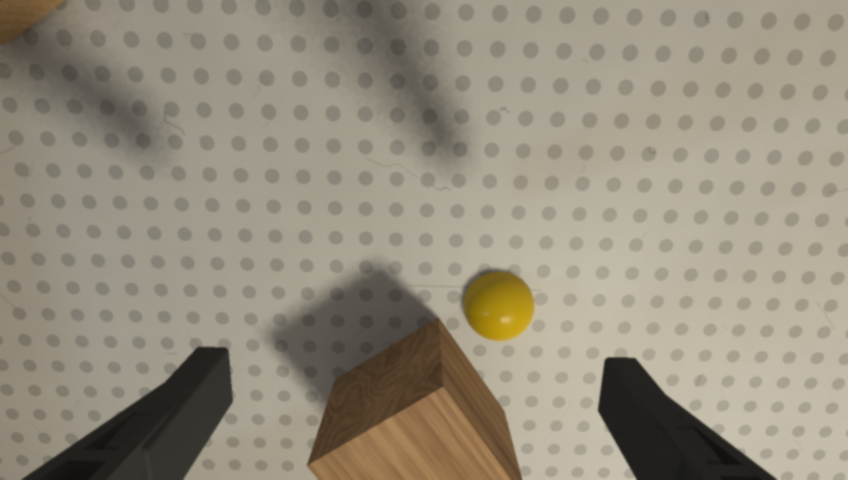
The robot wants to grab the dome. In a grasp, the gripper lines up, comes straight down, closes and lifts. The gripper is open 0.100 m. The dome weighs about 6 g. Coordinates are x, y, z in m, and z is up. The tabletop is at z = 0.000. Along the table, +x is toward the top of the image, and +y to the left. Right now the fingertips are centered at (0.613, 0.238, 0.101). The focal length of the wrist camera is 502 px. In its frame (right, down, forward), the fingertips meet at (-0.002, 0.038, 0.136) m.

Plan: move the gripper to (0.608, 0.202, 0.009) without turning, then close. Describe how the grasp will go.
It slips out of the fingers as they lift.

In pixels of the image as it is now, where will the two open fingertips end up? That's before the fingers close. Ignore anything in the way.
(387, 278) and (609, 284)

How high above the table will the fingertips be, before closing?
0.009 m

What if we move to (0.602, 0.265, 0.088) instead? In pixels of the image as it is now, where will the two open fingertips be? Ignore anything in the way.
(163, 385) and (494, 393)

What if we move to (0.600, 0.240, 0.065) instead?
(269, 353) and (557, 360)

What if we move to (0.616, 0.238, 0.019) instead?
(301, 269) and (536, 275)

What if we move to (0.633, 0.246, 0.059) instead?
(246, 258) and (540, 266)

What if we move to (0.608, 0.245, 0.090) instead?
(222, 371) and (560, 380)

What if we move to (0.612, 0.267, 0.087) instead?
(150, 354) and (485, 362)

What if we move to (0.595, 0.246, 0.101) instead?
(211, 433) and (567, 442)
